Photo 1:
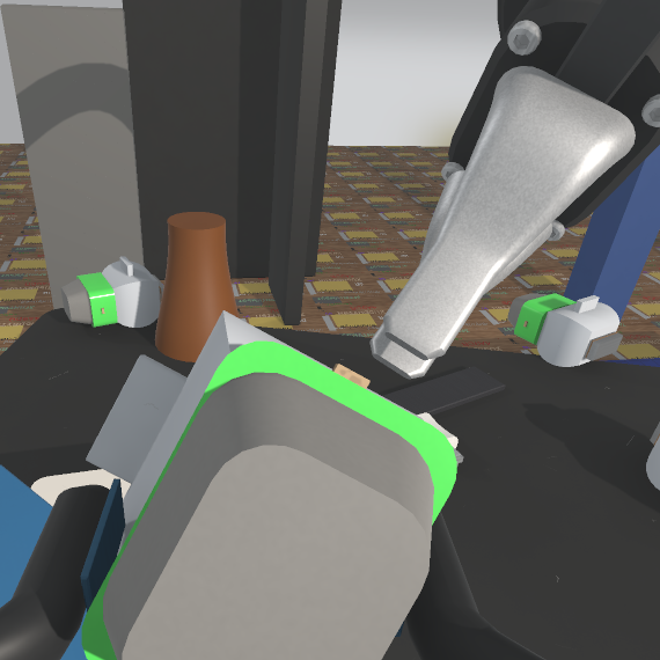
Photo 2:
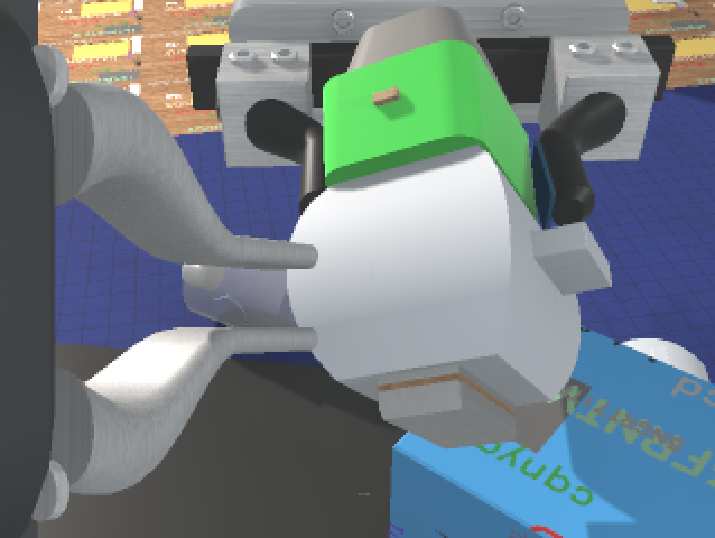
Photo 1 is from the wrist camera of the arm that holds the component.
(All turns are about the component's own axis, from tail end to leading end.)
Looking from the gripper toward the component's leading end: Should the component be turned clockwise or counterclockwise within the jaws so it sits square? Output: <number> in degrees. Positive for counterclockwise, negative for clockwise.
26

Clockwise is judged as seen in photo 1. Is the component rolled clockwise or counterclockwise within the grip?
clockwise
